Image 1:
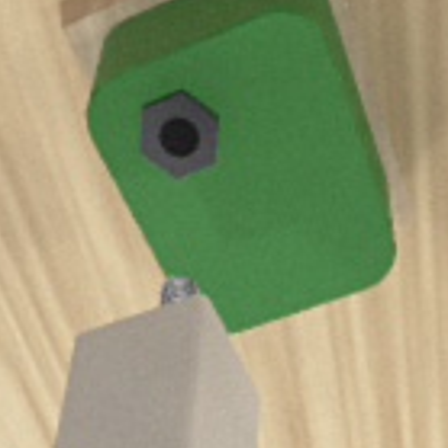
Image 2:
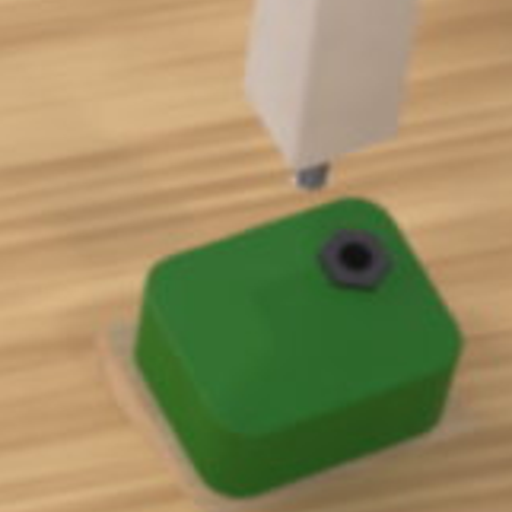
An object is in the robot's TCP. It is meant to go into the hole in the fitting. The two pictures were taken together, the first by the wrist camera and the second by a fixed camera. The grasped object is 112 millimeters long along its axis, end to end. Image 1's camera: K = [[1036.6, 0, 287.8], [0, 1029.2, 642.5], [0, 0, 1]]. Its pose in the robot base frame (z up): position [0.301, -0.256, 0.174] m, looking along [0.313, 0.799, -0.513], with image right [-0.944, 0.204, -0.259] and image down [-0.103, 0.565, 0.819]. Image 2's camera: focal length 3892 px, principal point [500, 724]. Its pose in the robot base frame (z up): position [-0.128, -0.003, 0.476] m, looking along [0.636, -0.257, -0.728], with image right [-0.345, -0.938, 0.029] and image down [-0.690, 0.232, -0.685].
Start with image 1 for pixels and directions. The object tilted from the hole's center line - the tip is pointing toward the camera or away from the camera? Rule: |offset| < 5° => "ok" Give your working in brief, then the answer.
Tip at [180, 291]
30 mm back along its center line: [163, 426]
If it were straight, that would be at [167, 421]
The difference has a component of 6.4 px away from the camera
At about 5.84 px/mm, that's 6.4 / 5.84 = 1.1 mm
Its rear end leans asin(1.1 / 30) = 2° that way, so its tip points toward the camera
Final answer: ok
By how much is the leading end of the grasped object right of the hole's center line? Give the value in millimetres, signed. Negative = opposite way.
2.7
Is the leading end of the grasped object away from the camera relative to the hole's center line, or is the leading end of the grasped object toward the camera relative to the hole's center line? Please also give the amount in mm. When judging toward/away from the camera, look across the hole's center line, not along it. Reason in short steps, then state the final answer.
Image 1: tip at [180, 291], hole at [179, 137]
Image 2: tip at [309, 178], hole at [355, 256]
Let g be the gap along the axis, d the offset away from image 1's camera, and s the offset to the right in image 1
s ≈ 2.7 mm
In image 1 it looks 20.7 mm out along the axis: 0.44 g + 0.9 d - 0.02 s = 20.7
In image 2 it looks 11.1 mm out along the axis: 0.59 g - 0.1 d - 0.8 s = 11.1
Solving: g = 24.4 mm, d = 11.1 mm
Final answer: 11.1 mm away
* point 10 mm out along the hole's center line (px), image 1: [175, 169]
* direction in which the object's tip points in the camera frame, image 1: [0.01, -0.81, 0.59]
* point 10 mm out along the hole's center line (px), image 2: [363, 223]
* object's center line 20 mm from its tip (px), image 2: [321, 104]
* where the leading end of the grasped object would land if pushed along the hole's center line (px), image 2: [292, 260]
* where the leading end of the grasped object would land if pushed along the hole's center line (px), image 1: [188, 207]
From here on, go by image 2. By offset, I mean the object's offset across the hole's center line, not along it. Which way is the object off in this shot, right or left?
It's off to the left.
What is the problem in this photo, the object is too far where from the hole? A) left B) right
A
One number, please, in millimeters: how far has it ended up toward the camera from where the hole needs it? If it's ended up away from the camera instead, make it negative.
+3.9 mm
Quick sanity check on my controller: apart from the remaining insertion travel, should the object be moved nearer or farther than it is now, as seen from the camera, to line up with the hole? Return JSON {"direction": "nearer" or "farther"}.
{"direction": "farther"}
